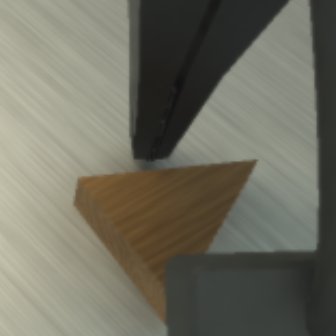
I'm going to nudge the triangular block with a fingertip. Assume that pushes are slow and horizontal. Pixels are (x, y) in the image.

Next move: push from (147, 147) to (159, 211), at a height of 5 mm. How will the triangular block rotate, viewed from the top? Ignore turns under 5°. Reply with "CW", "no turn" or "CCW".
no turn
